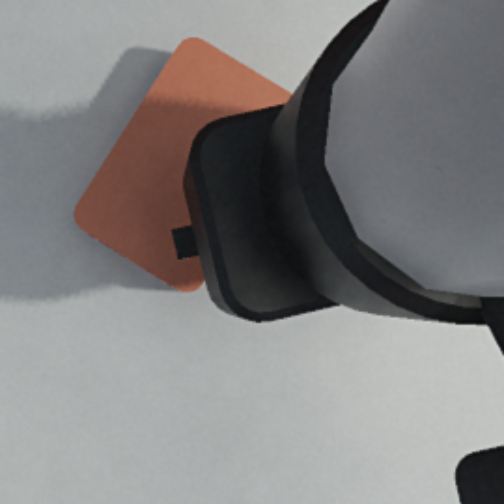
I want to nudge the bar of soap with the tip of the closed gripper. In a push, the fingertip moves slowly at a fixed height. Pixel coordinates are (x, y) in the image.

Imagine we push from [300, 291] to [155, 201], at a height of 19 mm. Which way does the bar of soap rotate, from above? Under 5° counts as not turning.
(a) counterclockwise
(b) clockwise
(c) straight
b

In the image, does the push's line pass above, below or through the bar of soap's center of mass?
Below it

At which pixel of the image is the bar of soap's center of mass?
[189, 167]

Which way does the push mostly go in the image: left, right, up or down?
left
